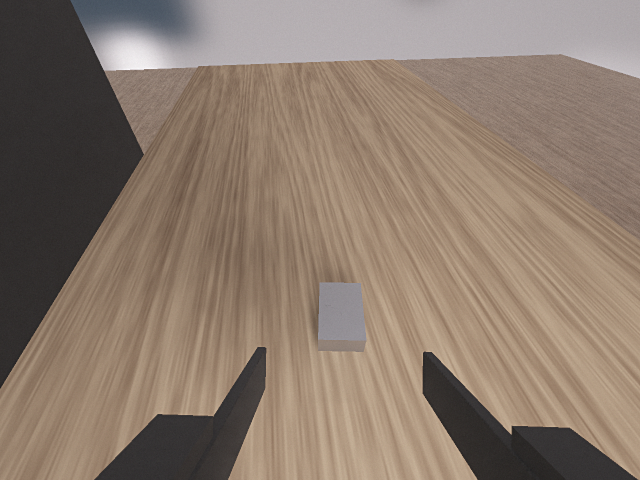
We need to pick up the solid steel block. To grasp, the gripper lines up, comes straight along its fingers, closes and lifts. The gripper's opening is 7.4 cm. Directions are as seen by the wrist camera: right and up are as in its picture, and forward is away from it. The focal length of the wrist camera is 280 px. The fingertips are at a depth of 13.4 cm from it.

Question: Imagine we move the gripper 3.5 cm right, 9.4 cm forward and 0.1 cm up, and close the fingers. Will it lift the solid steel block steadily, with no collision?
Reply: No

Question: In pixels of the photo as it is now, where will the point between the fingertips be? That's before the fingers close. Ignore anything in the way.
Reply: (376, 315)

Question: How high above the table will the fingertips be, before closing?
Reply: 1.0 cm

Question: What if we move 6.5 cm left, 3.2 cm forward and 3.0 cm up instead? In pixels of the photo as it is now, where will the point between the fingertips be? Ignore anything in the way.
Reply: (229, 293)

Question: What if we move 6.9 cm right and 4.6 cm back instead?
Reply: (575, 437)
